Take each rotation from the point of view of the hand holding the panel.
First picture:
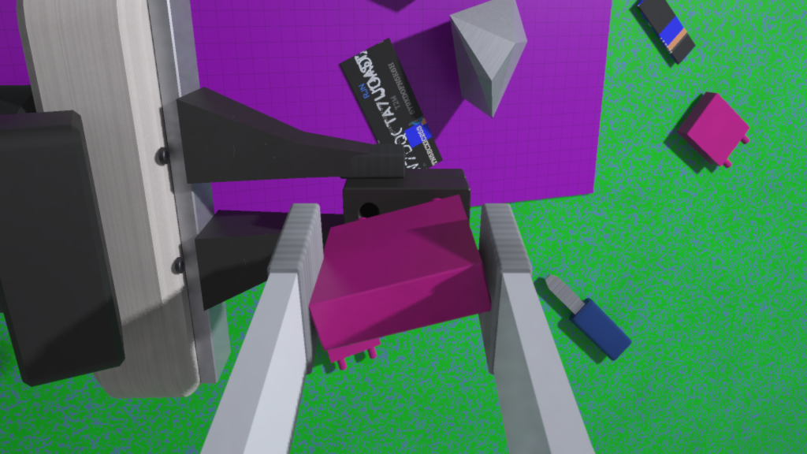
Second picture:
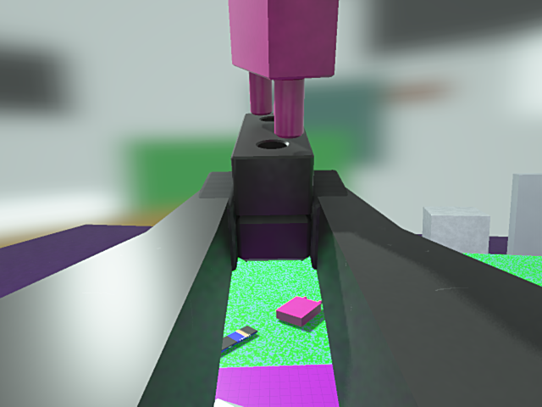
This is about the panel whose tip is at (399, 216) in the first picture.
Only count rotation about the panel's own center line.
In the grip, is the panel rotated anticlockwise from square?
Yes
